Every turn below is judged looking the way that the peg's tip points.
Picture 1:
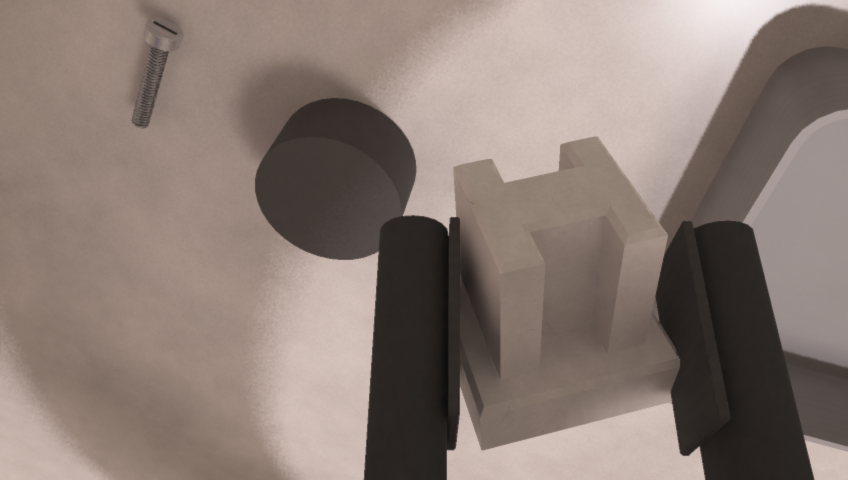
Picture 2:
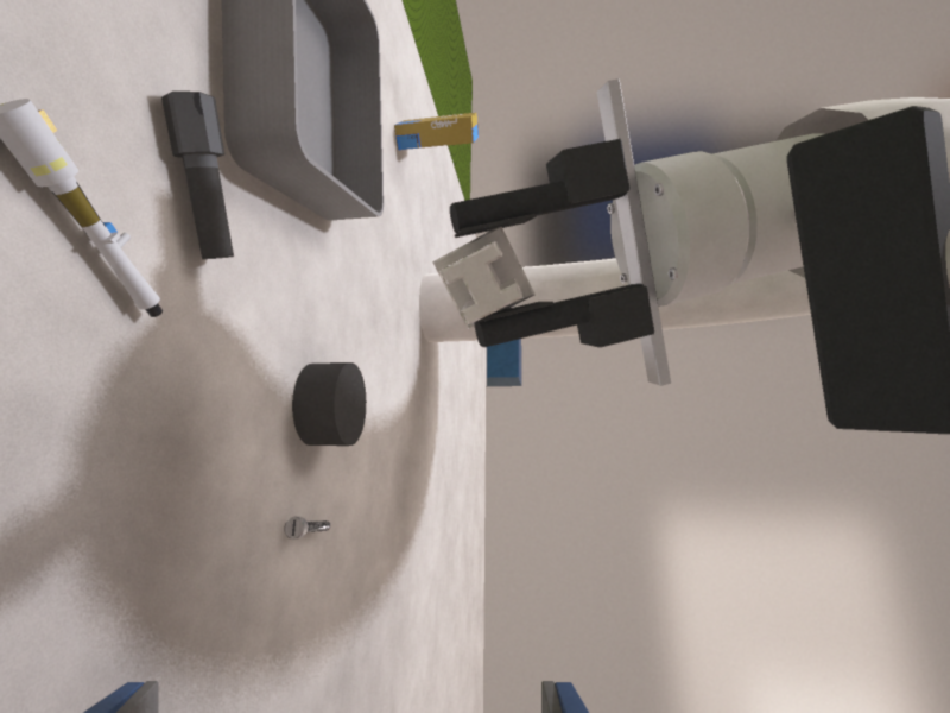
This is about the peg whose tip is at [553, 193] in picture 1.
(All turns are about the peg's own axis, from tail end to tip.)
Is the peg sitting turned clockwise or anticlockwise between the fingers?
Clockwise

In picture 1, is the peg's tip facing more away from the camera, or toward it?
Toward
